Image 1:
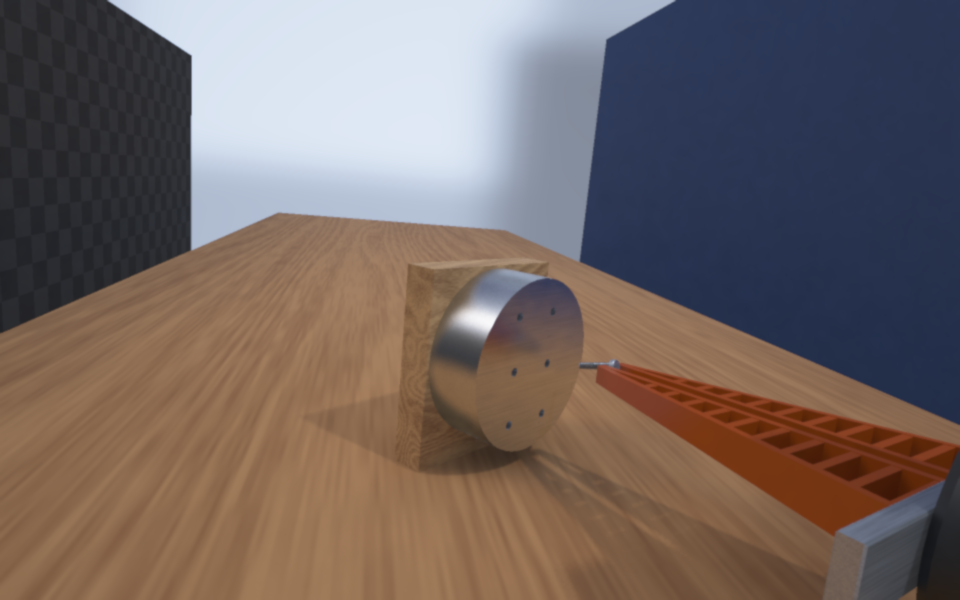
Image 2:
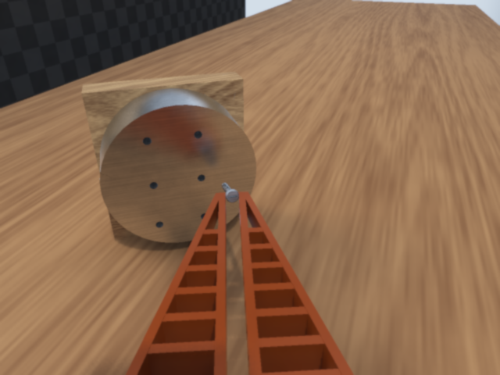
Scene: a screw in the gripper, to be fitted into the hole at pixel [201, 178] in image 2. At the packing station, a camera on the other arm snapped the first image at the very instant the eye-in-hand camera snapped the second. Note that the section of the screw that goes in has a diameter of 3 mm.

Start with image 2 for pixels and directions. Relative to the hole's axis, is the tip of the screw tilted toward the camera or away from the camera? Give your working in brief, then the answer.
If it were straight, the screw would be seen about 33° from end-on
It's seen about 19° from end-on
Its tail end leans 33 - 19 = 14° toward the camera, so its tip points away from the camera
Answer: Away
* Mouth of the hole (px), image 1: (547, 363)
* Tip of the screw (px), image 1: (580, 365)
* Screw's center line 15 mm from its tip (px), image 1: (610, 366)
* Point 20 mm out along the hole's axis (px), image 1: (586, 375)
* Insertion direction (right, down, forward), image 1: [-0.74, -0.19, 0.64]
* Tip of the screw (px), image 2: (224, 185)
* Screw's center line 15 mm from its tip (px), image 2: (231, 194)
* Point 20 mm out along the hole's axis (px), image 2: (210, 199)
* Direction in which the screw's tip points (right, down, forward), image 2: [-0.26, -0.26, 0.93]
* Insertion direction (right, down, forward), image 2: [-0.32, -0.48, 0.82]
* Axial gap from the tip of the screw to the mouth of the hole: 11.5 mm
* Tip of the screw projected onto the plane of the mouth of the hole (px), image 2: (218, 174)
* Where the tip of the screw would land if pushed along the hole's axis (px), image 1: (558, 359)
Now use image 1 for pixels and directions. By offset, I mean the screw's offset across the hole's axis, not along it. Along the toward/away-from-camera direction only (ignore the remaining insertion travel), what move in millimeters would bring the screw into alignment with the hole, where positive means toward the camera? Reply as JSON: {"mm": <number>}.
{"mm": 8.0}
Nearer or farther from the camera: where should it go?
nearer
